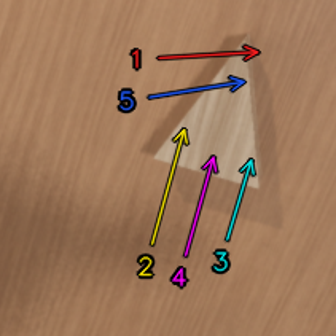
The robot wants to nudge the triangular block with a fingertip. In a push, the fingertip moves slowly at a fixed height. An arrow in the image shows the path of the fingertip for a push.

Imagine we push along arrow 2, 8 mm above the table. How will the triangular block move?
It slides, and turns clockwise by about 35° (seen from above).
